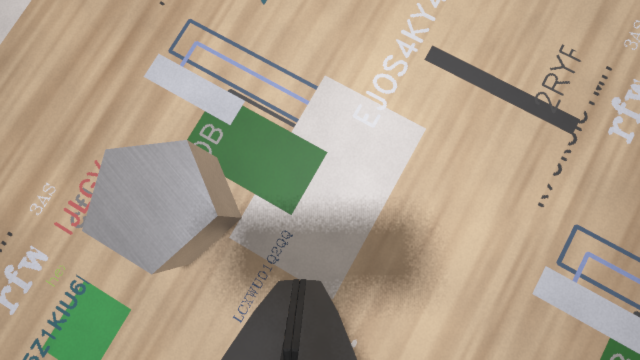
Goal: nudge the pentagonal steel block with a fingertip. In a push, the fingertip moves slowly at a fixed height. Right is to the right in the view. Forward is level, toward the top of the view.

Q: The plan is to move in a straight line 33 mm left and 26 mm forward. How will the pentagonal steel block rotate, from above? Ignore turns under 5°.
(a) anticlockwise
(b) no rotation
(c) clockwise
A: a

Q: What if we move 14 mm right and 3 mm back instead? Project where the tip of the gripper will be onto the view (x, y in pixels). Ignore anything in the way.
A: [343, 296]
